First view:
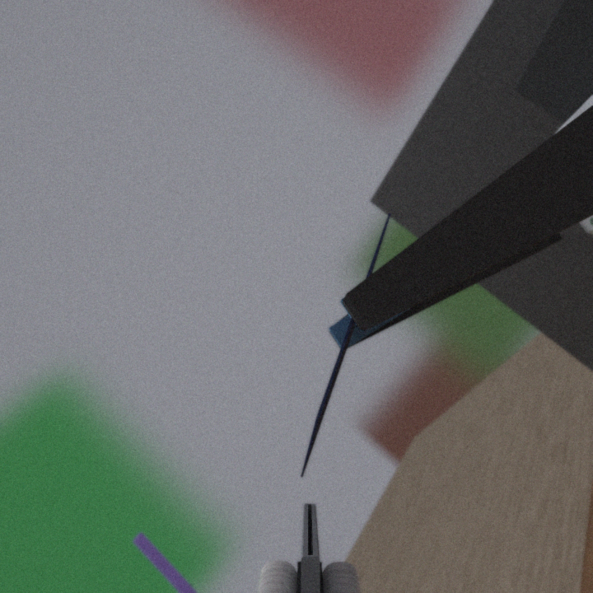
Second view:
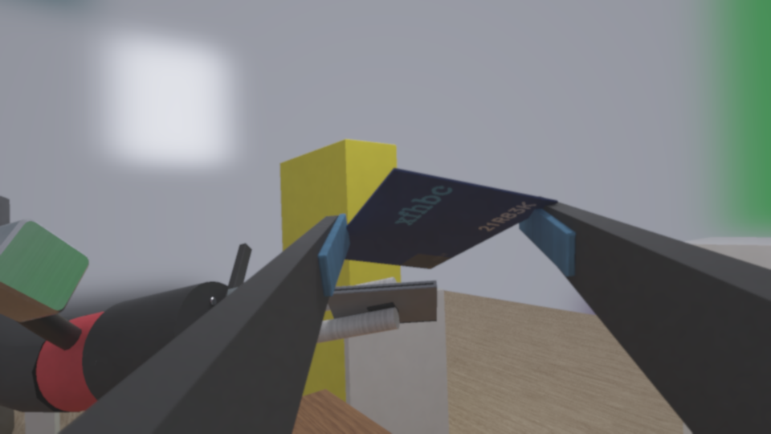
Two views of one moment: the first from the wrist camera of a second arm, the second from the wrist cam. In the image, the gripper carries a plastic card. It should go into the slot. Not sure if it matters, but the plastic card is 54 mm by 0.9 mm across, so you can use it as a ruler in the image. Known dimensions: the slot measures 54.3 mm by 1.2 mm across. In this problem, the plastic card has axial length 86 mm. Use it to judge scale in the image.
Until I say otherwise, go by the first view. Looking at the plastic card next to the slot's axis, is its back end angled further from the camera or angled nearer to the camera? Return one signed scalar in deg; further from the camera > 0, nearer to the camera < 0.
27
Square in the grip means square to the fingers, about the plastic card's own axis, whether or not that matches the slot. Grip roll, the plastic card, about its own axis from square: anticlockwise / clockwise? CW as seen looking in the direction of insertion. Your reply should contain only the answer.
clockwise
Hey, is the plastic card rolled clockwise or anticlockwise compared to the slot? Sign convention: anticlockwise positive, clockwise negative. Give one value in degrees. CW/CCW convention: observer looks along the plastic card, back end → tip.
1
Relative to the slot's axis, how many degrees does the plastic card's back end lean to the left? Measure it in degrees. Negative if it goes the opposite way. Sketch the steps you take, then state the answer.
Tip at (308, 452)
50 mm back along its center line: (351, 327)
If it were straight, that would be at (309, 294)
The difference has a component of 45.1 px to the right
At about 2.84 px/mm, that's 45.1 / 2.84 = 15.9 mm
Its back end leans asin(15.9 / 50) = 19° that way, so its tip points to the left
So: -19
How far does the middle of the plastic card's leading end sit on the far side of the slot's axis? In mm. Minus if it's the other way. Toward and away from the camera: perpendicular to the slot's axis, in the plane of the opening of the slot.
1.4
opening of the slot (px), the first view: (310, 524)
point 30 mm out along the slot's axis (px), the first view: (310, 420)
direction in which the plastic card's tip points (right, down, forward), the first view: [-0.34, 0.73, -0.59]
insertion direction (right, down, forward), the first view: [-0.01, 0.98, -0.21]
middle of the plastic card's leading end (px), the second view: (378, 262)
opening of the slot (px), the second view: (380, 287)
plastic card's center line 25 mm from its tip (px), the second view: (399, 247)
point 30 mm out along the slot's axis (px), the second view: (373, 252)
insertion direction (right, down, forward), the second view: [0.09, 0.66, 0.75]
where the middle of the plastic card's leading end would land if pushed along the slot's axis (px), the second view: (383, 285)
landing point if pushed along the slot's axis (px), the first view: (307, 523)
